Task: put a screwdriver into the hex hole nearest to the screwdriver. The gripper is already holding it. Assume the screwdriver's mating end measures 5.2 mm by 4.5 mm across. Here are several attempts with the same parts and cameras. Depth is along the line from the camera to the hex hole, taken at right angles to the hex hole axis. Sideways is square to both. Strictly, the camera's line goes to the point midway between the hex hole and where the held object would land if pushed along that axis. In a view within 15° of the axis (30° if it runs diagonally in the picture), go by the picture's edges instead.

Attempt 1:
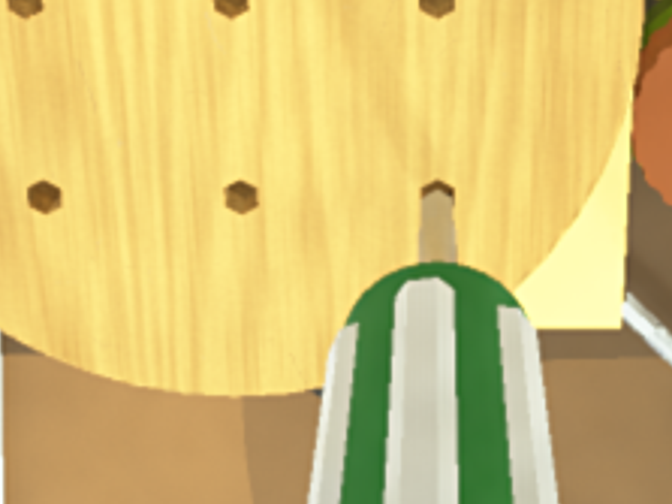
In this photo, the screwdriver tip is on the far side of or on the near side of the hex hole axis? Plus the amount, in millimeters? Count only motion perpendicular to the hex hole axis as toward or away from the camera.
0 mm

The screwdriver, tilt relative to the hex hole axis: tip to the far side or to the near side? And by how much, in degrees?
0°
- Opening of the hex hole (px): x=437, y=197

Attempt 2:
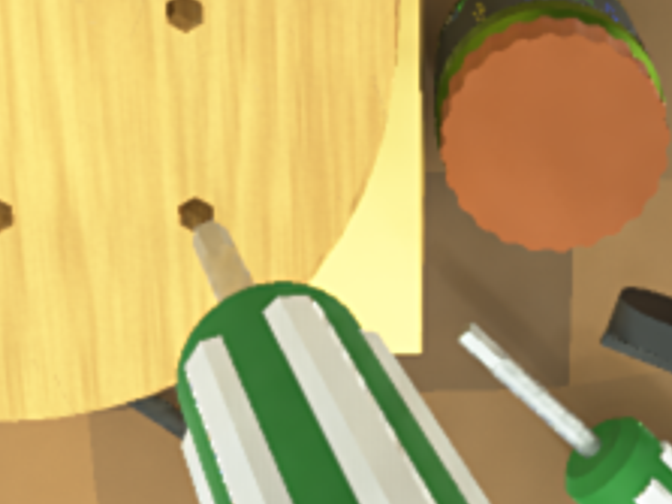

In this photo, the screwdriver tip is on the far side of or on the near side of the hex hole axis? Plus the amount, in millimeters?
1 mm to the far side
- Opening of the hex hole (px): x=196, y=215

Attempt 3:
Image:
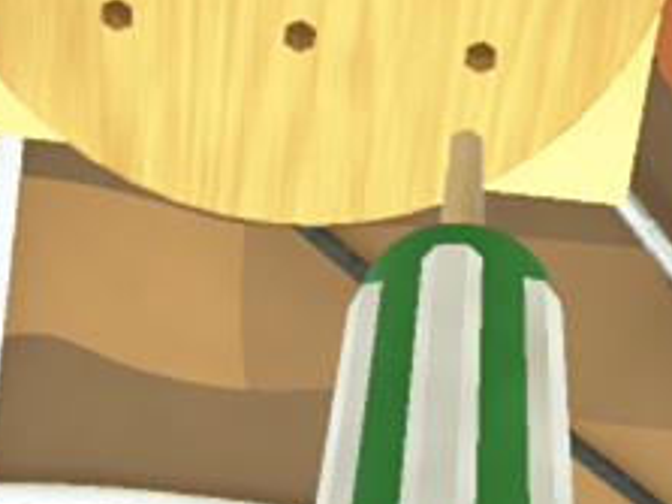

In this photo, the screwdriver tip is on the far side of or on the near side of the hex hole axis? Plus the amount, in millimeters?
2 mm to the far side

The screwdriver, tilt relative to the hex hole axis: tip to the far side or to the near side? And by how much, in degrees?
2° to the near side
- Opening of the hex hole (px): x=481, y=57

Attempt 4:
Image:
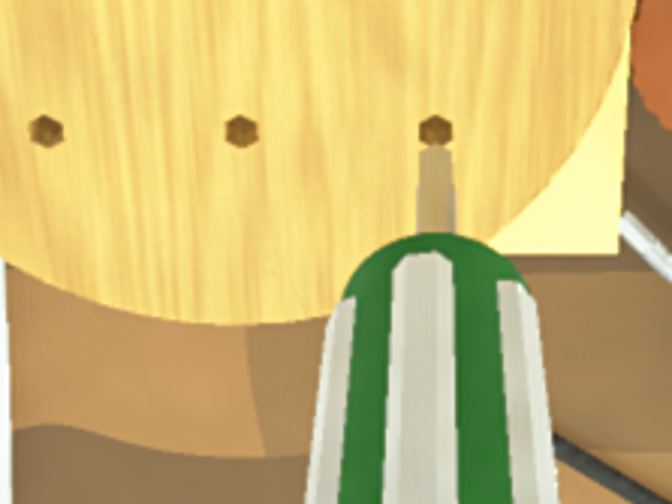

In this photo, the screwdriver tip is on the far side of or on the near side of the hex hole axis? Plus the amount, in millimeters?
0 mm

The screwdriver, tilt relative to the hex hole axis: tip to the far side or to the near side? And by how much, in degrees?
0°
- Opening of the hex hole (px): x=435, y=131

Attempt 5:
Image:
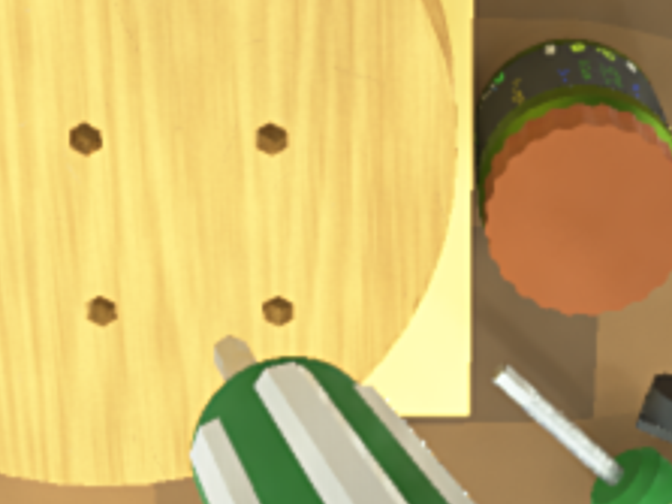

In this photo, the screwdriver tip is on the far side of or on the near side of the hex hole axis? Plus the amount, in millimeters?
5 mm to the near side

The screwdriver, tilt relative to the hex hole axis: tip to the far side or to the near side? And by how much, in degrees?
16° to the far side
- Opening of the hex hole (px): x=278, y=311

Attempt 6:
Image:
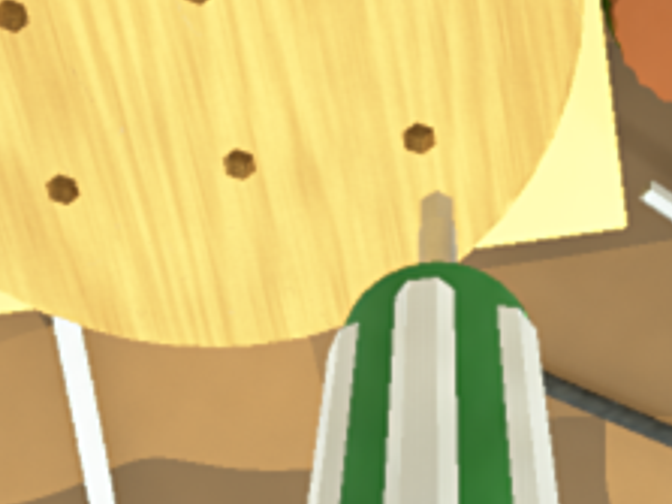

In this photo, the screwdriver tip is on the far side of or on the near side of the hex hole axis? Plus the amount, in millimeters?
1 mm to the far side

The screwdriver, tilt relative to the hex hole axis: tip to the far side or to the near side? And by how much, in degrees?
4° to the far side
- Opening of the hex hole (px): x=419, y=138

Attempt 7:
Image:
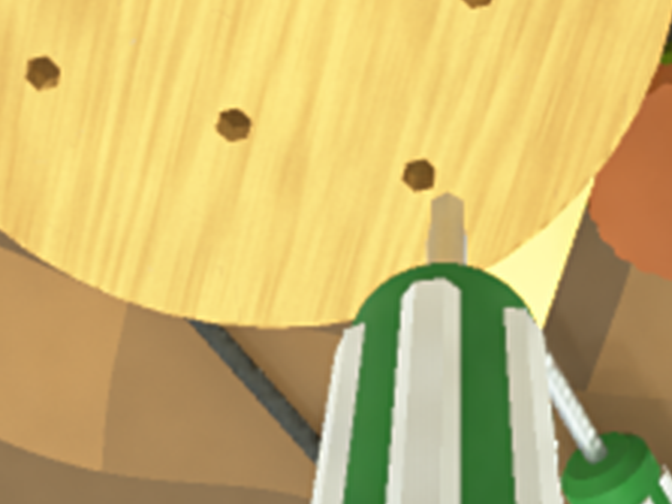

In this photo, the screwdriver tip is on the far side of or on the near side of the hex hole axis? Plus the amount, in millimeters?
1 mm to the far side

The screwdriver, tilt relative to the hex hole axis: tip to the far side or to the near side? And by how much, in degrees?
0°
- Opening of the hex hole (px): x=419, y=175
